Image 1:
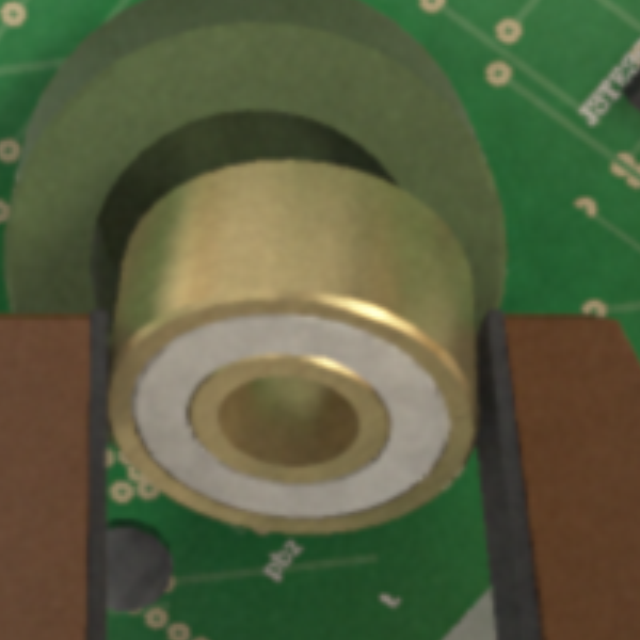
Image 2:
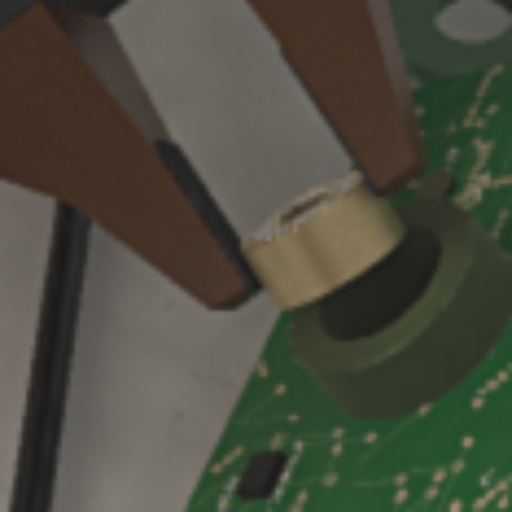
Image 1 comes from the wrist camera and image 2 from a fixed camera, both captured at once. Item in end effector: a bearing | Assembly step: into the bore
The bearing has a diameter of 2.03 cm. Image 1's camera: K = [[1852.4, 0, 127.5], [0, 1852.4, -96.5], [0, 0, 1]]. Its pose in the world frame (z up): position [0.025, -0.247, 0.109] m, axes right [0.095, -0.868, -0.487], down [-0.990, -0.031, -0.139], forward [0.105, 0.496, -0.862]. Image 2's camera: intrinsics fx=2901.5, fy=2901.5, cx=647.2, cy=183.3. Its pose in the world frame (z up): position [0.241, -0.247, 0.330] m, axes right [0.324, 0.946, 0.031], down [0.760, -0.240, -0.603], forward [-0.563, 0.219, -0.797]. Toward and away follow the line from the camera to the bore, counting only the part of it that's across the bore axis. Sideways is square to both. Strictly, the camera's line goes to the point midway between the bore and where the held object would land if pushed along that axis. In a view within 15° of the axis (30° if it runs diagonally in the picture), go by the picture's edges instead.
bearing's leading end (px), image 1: (296, 286)
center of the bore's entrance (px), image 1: (254, 264)
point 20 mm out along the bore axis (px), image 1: (269, 432)
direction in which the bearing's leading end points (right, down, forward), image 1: [0.12, -0.59, 0.80]
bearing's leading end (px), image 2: (340, 268)
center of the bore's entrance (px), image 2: (379, 282)
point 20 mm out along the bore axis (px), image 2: (293, 189)
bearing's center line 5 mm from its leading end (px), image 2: (321, 237)
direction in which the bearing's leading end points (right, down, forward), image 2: [0.50, 0.84, 0.22]
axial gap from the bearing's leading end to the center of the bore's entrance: 7 mm
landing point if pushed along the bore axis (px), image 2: (369, 298)
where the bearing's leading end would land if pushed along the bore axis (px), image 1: (289, 239)
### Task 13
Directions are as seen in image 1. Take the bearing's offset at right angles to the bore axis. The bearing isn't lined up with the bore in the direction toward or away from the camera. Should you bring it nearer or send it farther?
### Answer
Farther
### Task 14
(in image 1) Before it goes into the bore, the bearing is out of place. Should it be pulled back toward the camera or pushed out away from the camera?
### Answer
Pushed out
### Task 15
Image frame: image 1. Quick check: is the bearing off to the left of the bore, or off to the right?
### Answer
It's off to the right.
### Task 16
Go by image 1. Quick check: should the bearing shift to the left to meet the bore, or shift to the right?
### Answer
It should shift to the left.
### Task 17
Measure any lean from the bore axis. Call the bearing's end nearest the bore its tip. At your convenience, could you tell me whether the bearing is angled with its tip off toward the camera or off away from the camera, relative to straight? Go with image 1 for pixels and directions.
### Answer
Toward
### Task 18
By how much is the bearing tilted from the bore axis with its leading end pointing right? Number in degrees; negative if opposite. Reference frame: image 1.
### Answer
8
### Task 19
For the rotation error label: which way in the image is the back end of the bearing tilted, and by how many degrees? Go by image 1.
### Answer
Left, 8°
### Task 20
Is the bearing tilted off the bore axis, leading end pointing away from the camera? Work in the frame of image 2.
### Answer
no
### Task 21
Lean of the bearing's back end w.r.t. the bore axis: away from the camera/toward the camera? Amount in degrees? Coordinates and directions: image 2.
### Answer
20 degrees away
